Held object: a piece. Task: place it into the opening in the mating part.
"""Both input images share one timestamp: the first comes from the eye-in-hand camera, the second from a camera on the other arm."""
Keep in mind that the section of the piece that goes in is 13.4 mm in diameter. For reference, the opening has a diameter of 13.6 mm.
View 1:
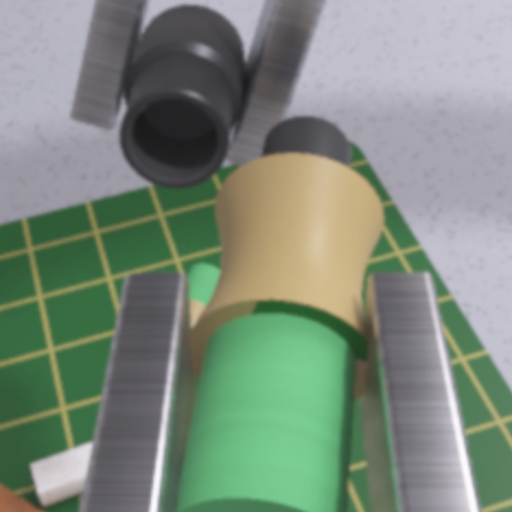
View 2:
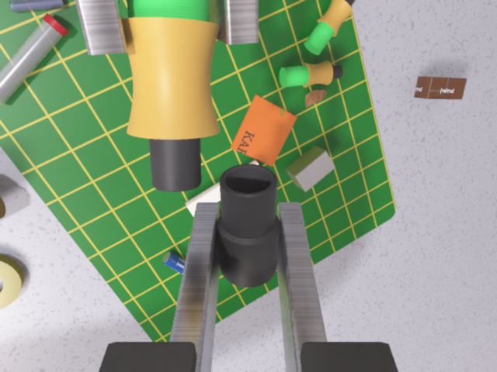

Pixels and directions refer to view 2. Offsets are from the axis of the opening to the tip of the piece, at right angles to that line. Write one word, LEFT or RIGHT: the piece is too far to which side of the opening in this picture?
LEFT
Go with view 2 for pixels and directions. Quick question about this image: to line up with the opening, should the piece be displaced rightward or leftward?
It should be displaced rightward.
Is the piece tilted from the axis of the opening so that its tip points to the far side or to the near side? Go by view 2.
near side
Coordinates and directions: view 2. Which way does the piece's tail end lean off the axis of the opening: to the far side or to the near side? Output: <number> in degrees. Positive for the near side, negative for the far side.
-16
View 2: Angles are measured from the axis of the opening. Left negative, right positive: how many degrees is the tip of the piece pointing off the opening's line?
-3°
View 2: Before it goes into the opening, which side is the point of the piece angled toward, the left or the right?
It's angled toward the left.
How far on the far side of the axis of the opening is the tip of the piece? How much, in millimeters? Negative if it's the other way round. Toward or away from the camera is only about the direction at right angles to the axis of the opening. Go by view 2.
-3
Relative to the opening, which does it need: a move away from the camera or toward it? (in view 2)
away
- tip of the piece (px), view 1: [307, 147]
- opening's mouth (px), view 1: [173, 141]
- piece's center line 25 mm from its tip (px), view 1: [291, 269]
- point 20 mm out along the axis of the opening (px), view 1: [161, 203]
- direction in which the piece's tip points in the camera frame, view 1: [0.13, -0.72, 0.68]
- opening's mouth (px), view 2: [248, 178]
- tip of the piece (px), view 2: [177, 184]
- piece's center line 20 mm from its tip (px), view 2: [173, 110]
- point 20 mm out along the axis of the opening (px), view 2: [248, 114]
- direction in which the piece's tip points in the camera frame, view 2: [-0.02, 0.95, 0.32]
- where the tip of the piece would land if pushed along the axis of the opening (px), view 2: [177, 190]
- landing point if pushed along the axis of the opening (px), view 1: [306, 142]
